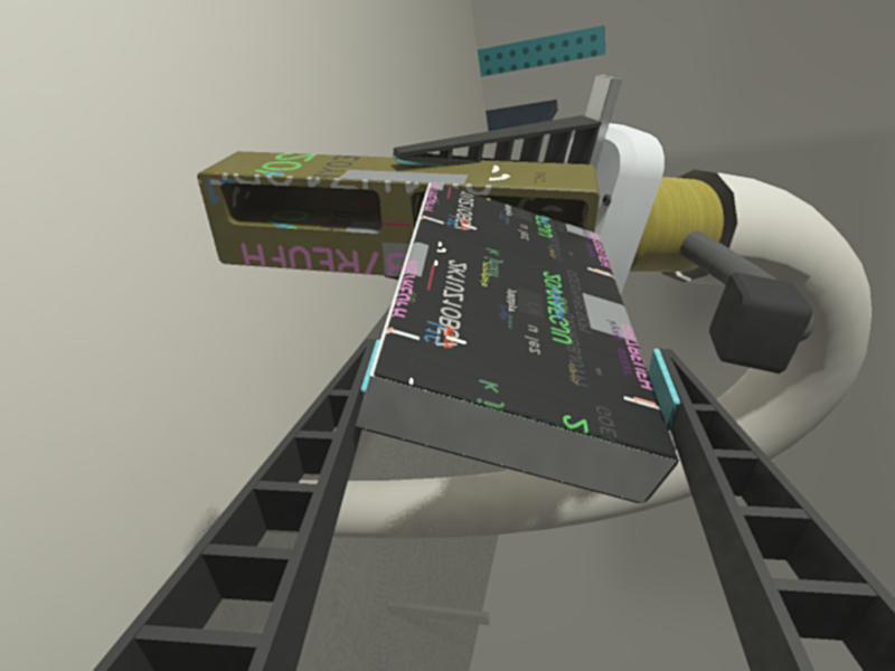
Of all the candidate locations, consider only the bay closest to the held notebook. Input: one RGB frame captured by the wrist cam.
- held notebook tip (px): [510, 228]
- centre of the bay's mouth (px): [496, 218]
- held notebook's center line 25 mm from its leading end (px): [511, 259]
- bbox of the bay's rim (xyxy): [410, 191, 589, 245]
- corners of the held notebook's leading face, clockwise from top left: [430, 179], [602, 235], [583, 272], [418, 221]
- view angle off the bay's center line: 22°
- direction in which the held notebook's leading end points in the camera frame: [0.07, -0.57, 0.82]
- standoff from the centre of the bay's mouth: 10.0 mm
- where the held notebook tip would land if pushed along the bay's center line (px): [512, 217]

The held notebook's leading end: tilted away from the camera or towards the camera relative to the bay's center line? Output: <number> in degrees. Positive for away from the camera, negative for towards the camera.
0

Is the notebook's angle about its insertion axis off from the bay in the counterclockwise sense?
No.

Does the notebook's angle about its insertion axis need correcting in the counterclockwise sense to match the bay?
Yes.

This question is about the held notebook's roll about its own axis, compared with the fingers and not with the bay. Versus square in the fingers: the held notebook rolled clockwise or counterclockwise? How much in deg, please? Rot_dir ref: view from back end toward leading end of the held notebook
clockwise, 18°

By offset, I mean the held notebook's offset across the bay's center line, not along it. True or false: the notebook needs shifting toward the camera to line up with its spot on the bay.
False

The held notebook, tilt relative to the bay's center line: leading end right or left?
left
